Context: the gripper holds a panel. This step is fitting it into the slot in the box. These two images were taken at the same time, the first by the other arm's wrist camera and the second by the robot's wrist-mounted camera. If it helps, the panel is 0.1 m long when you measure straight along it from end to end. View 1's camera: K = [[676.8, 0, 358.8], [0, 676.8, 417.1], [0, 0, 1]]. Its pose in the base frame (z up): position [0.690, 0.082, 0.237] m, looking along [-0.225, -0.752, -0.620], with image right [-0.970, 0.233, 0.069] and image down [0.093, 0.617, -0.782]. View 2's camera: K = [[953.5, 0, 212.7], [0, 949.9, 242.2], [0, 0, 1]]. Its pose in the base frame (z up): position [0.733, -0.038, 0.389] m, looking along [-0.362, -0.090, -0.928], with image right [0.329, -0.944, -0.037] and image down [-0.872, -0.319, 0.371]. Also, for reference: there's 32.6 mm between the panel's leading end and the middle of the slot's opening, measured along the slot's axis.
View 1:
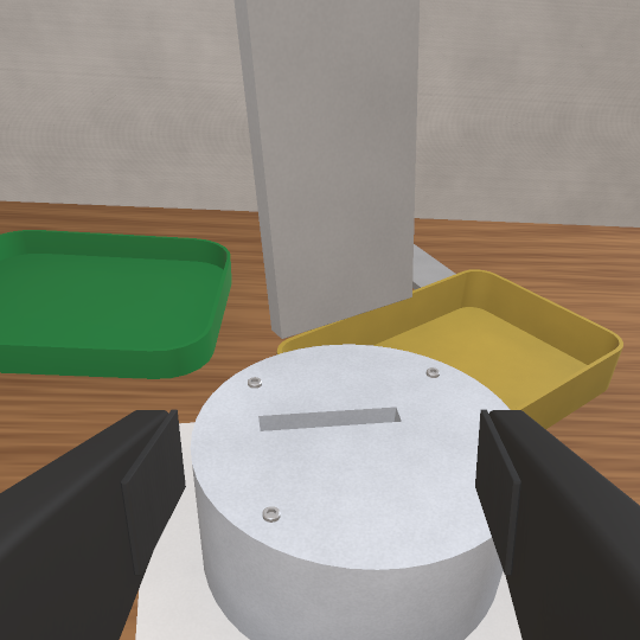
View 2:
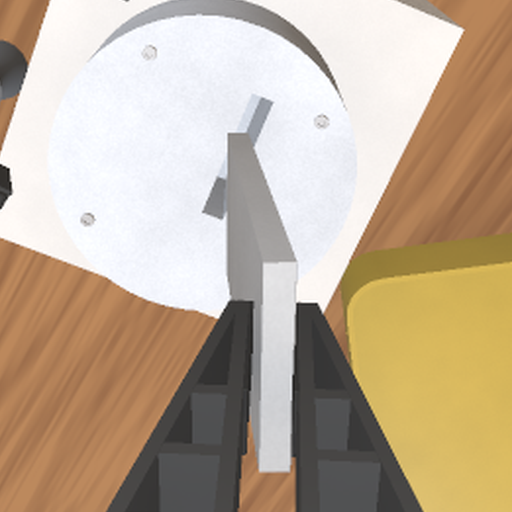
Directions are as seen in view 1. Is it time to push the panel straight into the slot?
No. Tilt the panel's tail end 5.3 degrees right, pivoting on its tip. Turn it 21.5 degrees clockwise, as seen from its tail end. Shift the panel 2.1 mm left and 2.0 mm closer to the camera. Then push it straight in.
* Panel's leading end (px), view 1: [344, 313]
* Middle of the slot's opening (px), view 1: [330, 418]
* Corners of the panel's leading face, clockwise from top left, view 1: [271, 330], [400, 290], [412, 297], [282, 339]
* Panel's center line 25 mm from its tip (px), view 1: [340, 216]
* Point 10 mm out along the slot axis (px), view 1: [332, 389]
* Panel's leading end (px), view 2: [237, 204]
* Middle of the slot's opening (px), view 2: [236, 158]
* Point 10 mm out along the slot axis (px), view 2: [236, 168]
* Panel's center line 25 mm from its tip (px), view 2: [244, 232]
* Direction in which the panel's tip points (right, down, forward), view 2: [-0.04, -0.32, 0.95]
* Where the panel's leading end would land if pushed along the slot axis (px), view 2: [238, 167]
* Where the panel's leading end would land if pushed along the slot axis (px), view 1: [338, 414]
